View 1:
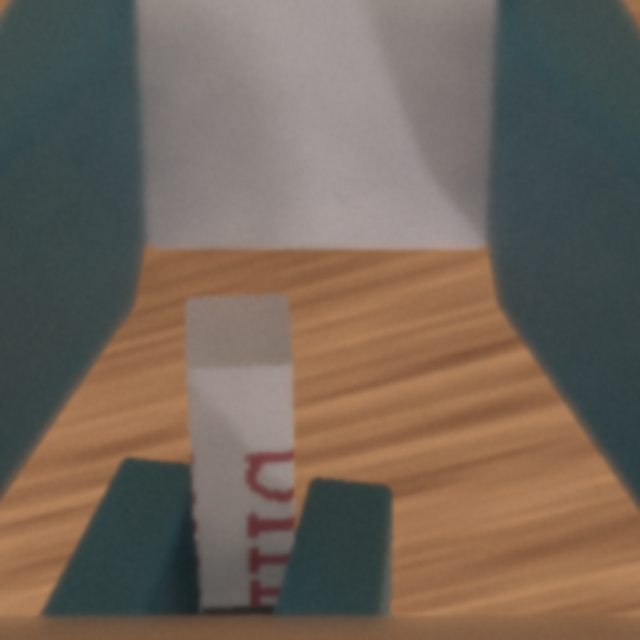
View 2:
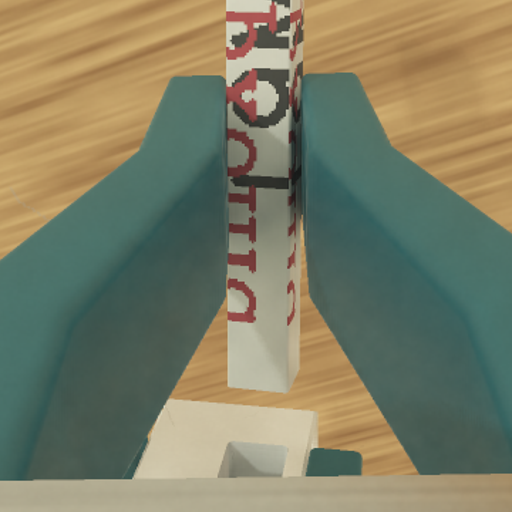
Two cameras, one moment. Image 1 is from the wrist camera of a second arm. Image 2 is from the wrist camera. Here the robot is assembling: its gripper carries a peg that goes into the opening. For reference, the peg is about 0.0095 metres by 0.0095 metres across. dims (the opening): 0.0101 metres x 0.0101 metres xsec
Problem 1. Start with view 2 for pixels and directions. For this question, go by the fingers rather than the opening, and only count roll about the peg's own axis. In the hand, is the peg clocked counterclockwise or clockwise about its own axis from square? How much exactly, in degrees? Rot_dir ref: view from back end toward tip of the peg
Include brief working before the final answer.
Across its tip, its midline runs from (234, 374) to (294, 380)
Square in the fingers, that would run from (233, 376) to (294, 377)
So it's rolled about 13° clockwise
=> clockwise, 13°
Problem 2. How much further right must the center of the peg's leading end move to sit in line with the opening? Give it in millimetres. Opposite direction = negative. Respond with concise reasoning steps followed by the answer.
Tip at (264, 377), opening at (253, 462)
Gap along the axis ≈ 16.5 mm
Pushed straight in, it lands at (266, 464)
Its miss has a component of 12.6 px right
Scale that way ≈ 6.23 px/mm
Offset = 12.6 / 6.23 = 2.0 mm
=> -2.0
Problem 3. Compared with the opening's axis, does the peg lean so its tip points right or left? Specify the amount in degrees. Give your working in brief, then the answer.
Tip at (264, 377)
50 mm back along its center line: (265, 54)
If it were straight, that would be at (257, 67)
The difference has a component of 8.8 px right
At about 7.15 px/mm, that's 8.8 / 7.15 = 1.2 mm
Its back end leans asin(1.2 / 50) = 1° that way, so its tip points left
=> left, 1°
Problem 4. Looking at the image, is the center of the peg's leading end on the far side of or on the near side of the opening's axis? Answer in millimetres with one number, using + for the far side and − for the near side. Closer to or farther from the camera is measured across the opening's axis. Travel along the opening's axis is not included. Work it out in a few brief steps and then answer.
View 2: tip at (264, 377), opening at (253, 462)
View 1: tip at (238, 330), opening at (259, 168)
Let g be the gap along the axis, d the offset away from view 2's camera, and s the offset to the right in view 2
s ≈ 2.0 mm
In view 2 it looks 12.7 mm out along the axis: 0.79 g + 0.62 d = 12.7
In view 1 it looks 14.6 mm out along the axis: 0.88 g - 0.47 d - 0.1 s = 14.6
Solving: g = 16.5 mm, d = -0.6 mm
=> -0.6
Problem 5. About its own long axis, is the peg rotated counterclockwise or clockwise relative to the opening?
clockwise
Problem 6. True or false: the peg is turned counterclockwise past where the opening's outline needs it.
False
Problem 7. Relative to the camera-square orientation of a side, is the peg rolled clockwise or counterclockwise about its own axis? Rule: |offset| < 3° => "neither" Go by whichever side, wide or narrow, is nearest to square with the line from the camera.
clockwise
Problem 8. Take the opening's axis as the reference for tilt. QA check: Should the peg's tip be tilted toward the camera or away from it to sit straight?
The tip should be tilted 9° away from the camera.
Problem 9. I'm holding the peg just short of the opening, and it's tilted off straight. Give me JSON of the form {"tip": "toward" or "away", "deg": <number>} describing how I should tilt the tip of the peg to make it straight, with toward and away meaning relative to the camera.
{"tip": "away", "deg": 9}
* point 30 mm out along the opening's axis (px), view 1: (263, 451)
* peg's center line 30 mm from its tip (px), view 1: (246, 556)
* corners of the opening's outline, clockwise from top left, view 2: (228, 440), (289, 446), (279, 486), (216, 480)
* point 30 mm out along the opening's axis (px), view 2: (248, 299)
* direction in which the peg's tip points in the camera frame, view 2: [0.00, 0.97, 0.25]
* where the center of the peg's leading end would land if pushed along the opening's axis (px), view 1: (234, 169)
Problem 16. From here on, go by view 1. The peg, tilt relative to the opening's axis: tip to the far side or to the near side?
near side
